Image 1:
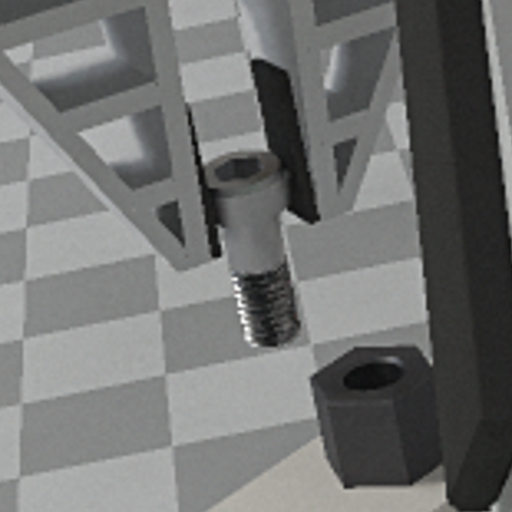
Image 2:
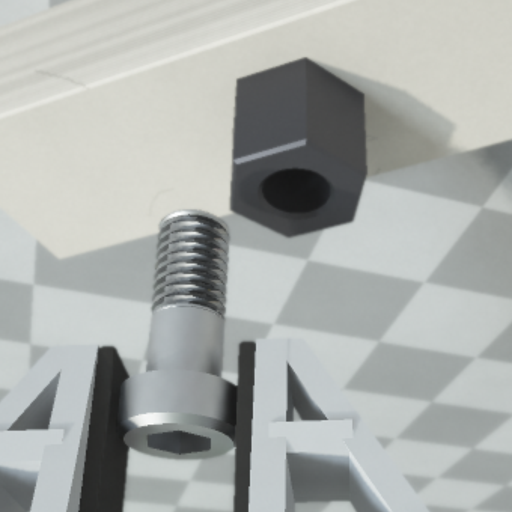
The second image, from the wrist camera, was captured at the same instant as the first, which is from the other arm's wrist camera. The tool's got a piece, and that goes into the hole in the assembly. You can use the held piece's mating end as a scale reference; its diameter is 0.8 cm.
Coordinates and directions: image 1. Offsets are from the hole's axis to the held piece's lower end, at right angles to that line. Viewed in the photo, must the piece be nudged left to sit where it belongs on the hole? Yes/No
No
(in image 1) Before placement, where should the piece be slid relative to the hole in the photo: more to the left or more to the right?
It should be slid more to the right.
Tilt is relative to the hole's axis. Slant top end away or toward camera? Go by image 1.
away
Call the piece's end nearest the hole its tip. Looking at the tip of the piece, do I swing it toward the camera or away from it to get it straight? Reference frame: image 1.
Toward
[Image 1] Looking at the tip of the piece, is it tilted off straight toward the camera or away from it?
Away
